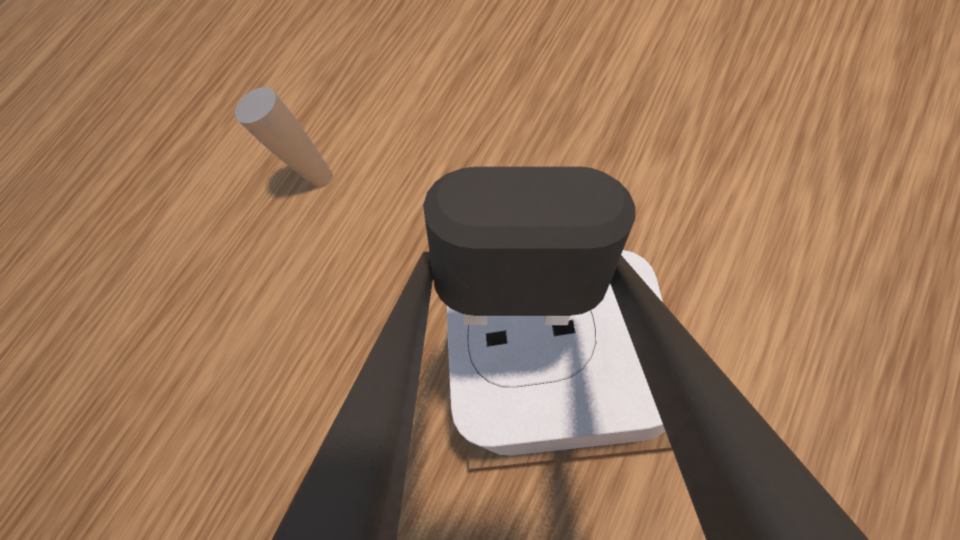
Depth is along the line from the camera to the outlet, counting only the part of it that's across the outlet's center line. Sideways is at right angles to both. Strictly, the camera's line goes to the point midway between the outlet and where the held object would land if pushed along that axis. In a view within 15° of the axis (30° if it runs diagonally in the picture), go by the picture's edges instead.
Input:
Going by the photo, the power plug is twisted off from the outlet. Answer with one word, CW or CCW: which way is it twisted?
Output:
CW

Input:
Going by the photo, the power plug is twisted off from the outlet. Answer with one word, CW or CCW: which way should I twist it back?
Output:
CCW

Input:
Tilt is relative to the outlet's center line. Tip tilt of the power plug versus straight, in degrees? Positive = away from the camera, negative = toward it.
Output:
-2.0°

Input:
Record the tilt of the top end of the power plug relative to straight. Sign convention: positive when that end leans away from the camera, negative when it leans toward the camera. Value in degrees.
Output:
2.0°

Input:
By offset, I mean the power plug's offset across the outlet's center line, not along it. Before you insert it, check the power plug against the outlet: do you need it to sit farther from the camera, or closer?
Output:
Farther

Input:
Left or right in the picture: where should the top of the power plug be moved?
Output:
Left
